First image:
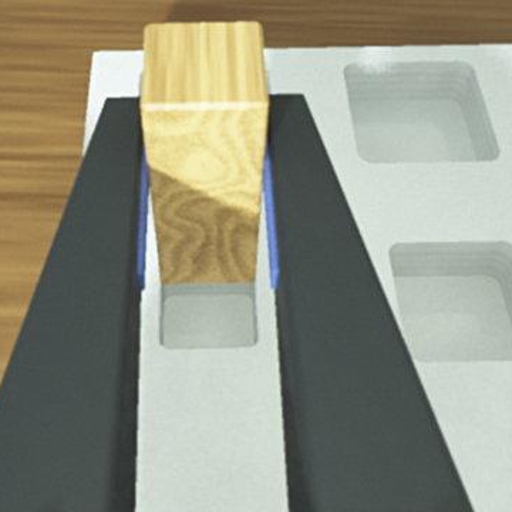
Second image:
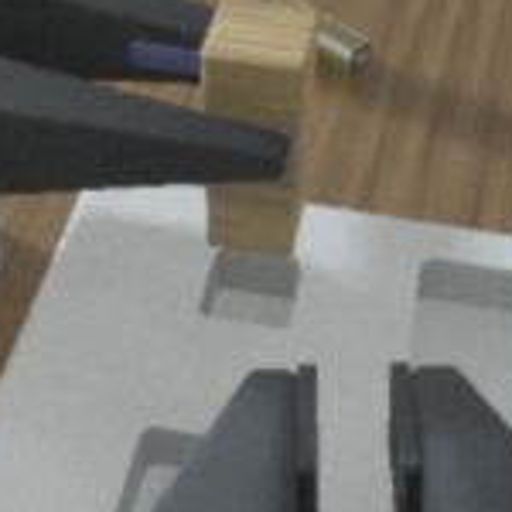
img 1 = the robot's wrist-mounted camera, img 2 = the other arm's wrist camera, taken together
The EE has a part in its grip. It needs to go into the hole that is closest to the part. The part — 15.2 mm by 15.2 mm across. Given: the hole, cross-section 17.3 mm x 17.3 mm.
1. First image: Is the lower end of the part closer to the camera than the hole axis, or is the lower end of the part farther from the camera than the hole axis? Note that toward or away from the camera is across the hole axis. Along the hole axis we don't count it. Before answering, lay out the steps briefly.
The first image: bottom at (207, 244), hole at (208, 302)
The second image: bottom at (257, 223), hole at (251, 286)
Let g be the gap along the axis, d the offset away from the first image's camera, and s the offset to the right in the first image
s ≈ 0.0 mm
In the first image it looks 9.3 mm out along the axis: 0.49 g + 0.87 d = 9.3
In the second image it looks 11.2 mm out along the axis: 0.64 g - 0.14 d - 0.75 s = 11.2
Solving: g = 17.7 mm, d = 0.7 mm
So: Farther
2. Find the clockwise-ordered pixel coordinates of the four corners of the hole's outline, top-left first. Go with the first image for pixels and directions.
(160, 262), (253, 260), (258, 346), (158, 347)
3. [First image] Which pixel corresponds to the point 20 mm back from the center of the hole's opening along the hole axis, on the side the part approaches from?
(206, 240)
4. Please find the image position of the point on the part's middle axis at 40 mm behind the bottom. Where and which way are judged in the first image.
(203, 68)
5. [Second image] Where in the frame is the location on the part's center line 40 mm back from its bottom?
(262, 36)
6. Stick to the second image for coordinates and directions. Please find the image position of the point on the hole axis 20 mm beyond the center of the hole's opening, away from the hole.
(253, 213)
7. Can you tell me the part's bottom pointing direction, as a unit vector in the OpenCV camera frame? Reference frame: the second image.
[-0.07, 0.65, 0.76]
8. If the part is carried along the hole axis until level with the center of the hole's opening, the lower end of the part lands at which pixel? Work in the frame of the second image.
(255, 287)
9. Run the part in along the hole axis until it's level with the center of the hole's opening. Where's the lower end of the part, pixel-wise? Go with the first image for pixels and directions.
(208, 298)
